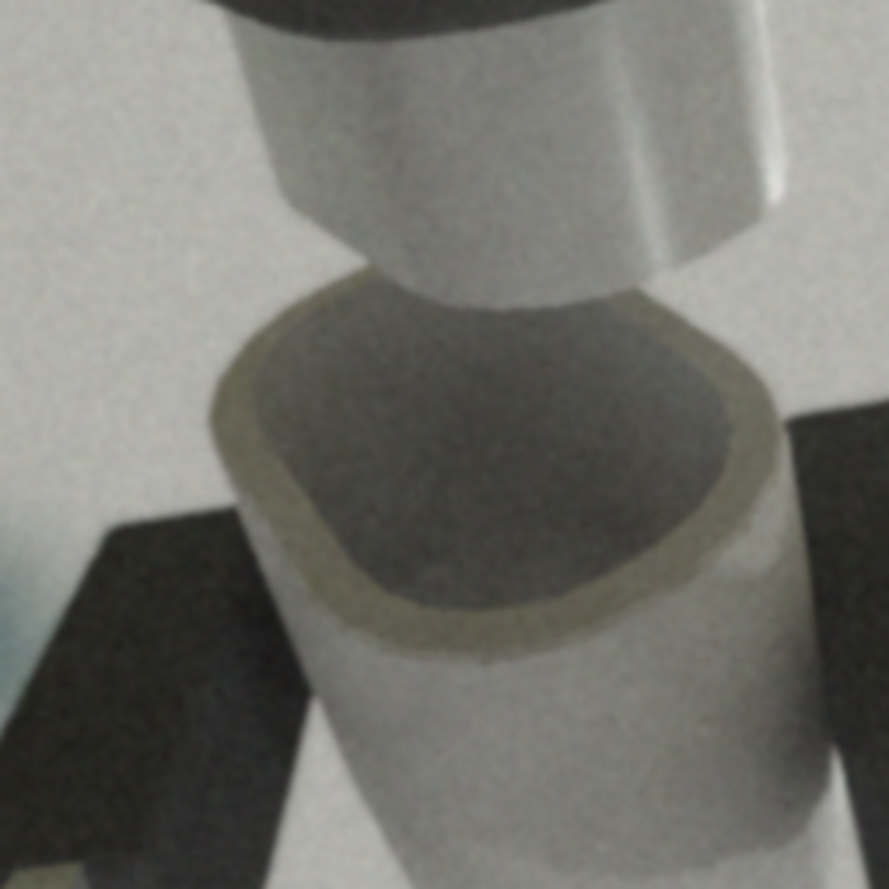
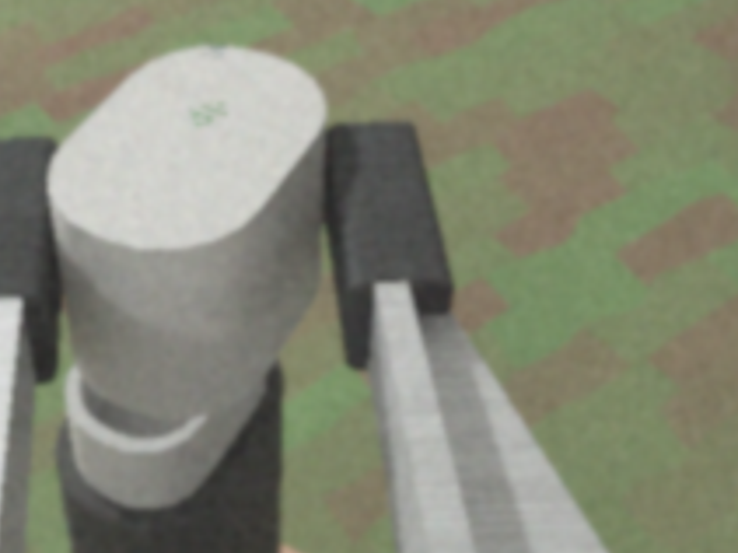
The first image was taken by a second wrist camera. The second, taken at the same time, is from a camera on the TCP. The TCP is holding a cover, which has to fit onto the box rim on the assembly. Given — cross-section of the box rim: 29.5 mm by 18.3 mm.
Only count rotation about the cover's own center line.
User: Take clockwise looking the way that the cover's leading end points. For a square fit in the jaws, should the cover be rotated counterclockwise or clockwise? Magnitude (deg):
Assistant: 31.5° counterclockwise

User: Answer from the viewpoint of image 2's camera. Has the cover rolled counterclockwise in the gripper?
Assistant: no

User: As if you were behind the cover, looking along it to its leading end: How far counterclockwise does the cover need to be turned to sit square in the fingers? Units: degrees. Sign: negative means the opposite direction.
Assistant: 31.5
